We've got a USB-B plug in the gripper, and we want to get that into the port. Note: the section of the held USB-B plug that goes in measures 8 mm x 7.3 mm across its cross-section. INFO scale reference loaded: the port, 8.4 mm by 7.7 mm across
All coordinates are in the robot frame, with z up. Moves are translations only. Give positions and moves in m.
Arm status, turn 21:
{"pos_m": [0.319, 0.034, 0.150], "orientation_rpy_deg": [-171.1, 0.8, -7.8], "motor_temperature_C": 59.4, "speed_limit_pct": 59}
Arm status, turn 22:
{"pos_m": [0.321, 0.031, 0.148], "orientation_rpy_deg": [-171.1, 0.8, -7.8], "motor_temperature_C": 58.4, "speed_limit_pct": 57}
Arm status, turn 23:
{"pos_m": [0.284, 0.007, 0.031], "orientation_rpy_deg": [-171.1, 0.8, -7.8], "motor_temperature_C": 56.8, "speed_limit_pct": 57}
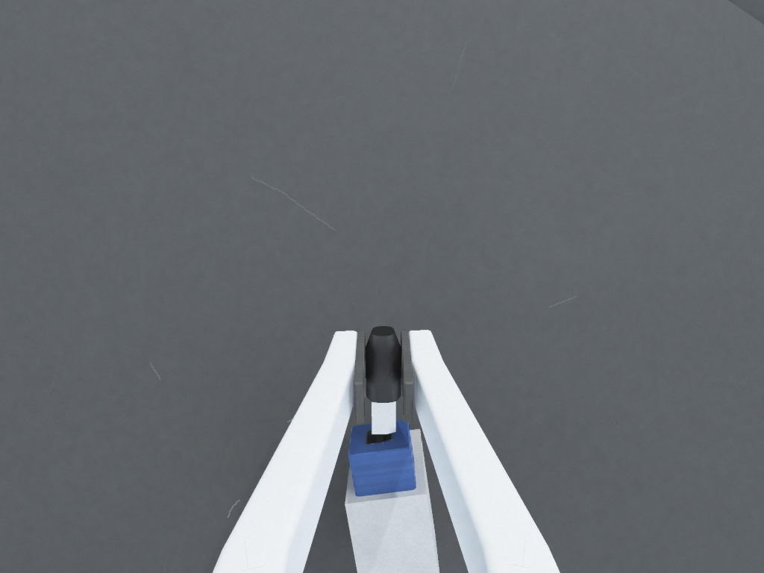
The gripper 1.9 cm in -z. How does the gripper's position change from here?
[0.000, 0.000, -0.019]
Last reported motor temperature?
56.8 C
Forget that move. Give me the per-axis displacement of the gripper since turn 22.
[-0.037, -0.024, -0.117]
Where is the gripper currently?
[0.284, 0.007, 0.031]
